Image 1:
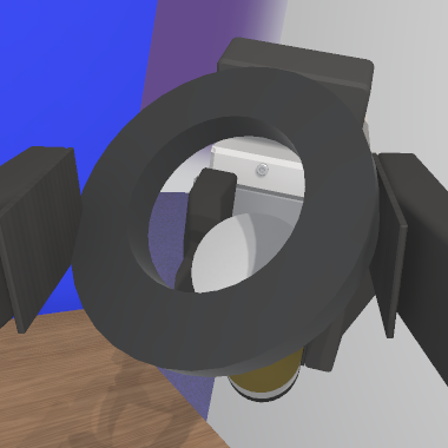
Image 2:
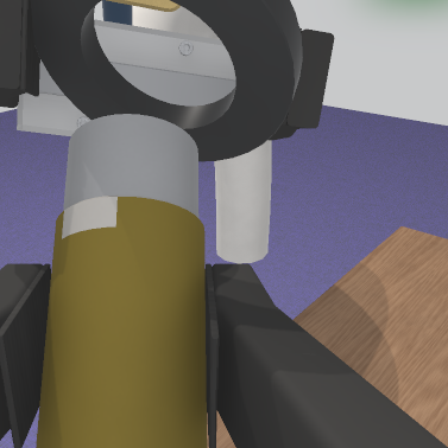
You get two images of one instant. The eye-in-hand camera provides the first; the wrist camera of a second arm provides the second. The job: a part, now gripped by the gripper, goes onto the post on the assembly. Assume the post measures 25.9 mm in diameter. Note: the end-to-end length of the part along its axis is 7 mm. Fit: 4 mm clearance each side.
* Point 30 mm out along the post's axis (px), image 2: (138, 35)
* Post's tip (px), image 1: (252, 267)
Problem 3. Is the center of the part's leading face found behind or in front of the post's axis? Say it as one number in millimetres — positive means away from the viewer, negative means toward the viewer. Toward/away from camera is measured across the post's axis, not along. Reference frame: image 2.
-3.2
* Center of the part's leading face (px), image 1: (228, 213)
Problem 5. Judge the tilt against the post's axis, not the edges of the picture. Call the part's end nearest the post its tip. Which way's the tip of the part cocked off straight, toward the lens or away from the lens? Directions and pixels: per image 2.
Toward
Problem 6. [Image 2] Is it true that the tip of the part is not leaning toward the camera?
No
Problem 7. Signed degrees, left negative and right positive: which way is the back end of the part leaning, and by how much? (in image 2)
+18°
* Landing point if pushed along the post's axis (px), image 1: (235, 251)
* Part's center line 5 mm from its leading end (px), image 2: (165, 53)
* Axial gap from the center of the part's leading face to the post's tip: 18.4 mm
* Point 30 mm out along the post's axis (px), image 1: (245, 202)
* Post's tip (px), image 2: (134, 154)
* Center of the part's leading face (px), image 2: (157, 69)
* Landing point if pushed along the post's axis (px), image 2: (155, 146)
